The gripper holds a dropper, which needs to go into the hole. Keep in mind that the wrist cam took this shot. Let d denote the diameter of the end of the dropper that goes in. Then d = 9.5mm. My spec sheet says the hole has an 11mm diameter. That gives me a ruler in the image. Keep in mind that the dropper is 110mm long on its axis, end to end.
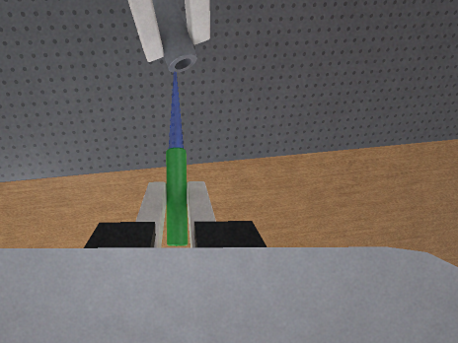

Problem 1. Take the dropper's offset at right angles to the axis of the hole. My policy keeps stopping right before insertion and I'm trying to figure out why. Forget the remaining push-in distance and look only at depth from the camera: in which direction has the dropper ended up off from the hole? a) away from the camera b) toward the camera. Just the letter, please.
a
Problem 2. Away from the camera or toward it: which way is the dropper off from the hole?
away
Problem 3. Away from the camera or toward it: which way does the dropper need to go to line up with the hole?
toward
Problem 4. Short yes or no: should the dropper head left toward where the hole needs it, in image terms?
No
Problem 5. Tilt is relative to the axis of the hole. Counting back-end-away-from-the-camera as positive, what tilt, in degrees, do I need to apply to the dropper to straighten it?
8 degrees
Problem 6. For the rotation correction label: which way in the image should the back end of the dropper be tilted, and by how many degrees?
Right, 17°
